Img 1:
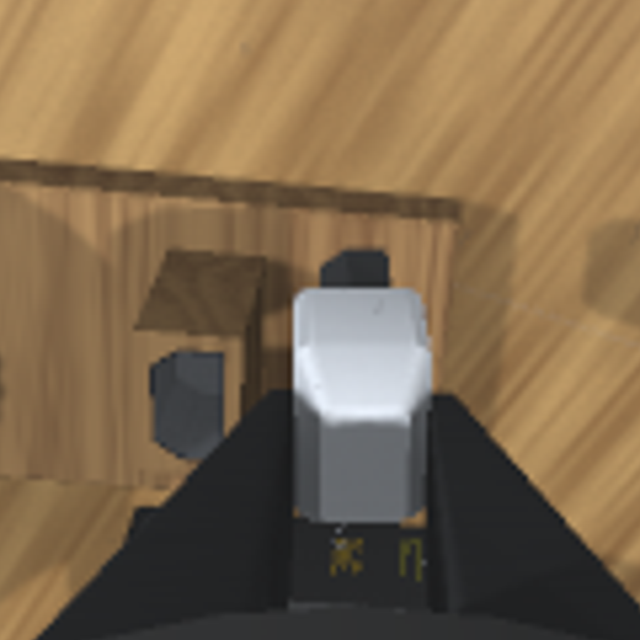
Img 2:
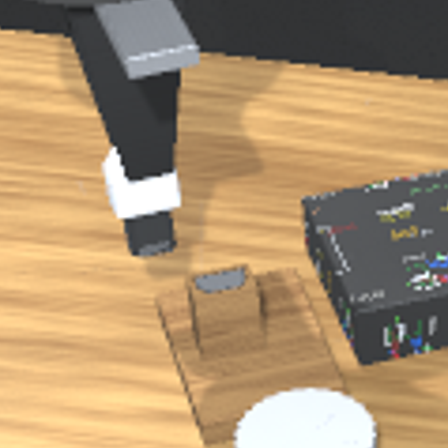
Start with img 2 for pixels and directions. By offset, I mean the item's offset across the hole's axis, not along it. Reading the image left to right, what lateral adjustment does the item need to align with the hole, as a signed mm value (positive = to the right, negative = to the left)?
+19 mm
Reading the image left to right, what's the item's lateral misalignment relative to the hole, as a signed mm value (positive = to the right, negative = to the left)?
-19 mm
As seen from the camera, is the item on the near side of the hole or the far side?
far
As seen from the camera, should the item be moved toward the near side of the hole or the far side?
near
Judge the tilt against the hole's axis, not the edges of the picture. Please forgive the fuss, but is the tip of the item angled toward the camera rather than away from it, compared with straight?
Yes
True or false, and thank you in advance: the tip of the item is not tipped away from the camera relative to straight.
True
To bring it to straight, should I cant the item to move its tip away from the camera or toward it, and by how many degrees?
Tip away from the camera, 5°
